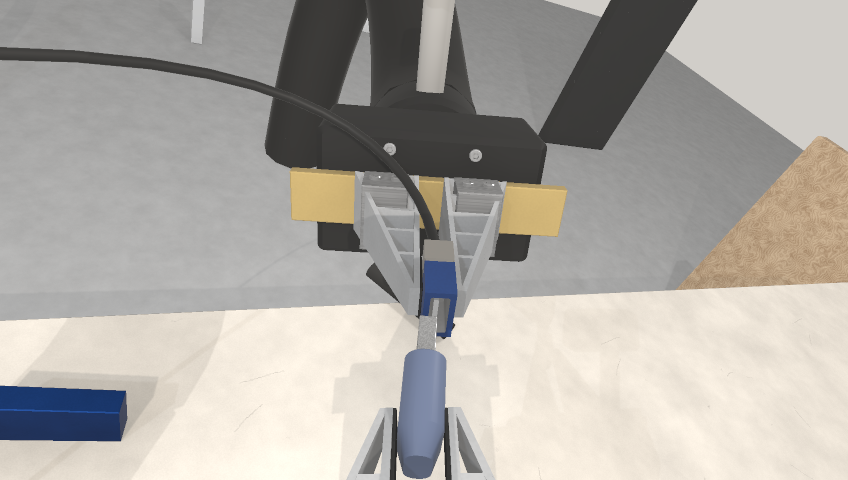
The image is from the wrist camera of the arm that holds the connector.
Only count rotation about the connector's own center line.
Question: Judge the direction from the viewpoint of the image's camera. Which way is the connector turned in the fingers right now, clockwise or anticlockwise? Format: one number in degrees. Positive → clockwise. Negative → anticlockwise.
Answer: 4
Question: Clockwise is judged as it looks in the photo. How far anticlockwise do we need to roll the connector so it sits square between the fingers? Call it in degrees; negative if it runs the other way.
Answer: 4
